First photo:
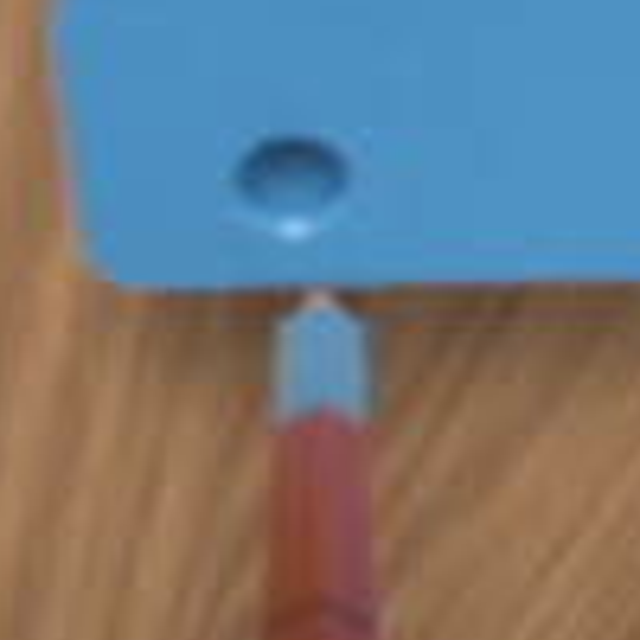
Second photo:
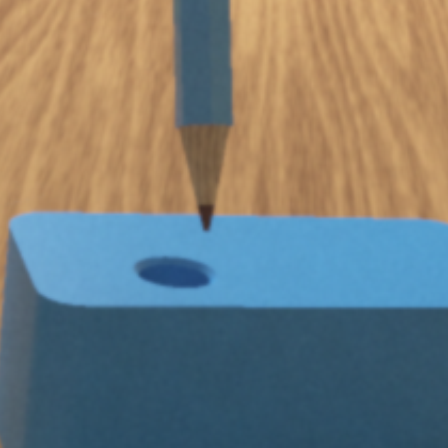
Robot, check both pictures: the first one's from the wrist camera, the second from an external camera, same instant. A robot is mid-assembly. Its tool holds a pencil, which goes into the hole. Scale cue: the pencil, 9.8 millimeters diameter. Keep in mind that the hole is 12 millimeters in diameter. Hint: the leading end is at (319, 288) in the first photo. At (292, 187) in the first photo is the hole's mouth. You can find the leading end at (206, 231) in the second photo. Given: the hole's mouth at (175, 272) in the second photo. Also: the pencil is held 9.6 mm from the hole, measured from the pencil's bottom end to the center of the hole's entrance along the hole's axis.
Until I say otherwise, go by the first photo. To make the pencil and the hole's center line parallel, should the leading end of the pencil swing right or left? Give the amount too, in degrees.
left, 1 deg
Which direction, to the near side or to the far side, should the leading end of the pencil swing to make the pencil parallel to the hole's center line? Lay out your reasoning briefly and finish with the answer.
If it were straight, the pencil would be seen about 44° from end-on
It's seen about 20° from end-on
Its back end leans 44 - 20 = 24° to the near side, so its leading end points to the far side
So: near side
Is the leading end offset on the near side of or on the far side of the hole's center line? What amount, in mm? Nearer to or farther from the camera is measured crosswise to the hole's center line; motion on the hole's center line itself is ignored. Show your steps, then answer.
The first photo: leading end at (319, 288), hole at (292, 187)
The second photo: leading end at (206, 231), hole at (175, 272)
Let g be the gap along the axis, d the offset away from the first photo's camera, and s the offset to the right in the first photo
s ≈ 2.7 mm
In the first photo it looks 11.0 mm out along the axis: 0.65 g + 0.76 d - 0.01 s = 11.0
In the second photo it looks 7.0 mm out along the axis: 0.93 g - 0.34 d + 0.1 s = 7.0
Solving: g = 9.6 mm, d = 6.3 mm
So: far side, 6.3 mm
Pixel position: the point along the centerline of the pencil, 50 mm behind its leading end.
(319, 488)
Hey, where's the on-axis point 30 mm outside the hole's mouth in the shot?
(298, 385)
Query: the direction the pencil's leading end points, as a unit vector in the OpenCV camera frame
[0.00, -0.51, 0.86]
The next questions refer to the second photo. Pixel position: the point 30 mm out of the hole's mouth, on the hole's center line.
(194, 99)
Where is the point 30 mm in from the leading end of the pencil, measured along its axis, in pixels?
(202, 48)
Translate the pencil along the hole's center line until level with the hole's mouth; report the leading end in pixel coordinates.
(200, 286)
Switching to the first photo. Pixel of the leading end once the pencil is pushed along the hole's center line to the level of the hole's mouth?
(317, 229)
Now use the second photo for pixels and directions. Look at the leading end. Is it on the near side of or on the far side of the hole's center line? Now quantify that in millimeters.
near side, 5.2 mm
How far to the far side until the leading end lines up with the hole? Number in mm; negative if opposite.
5.2
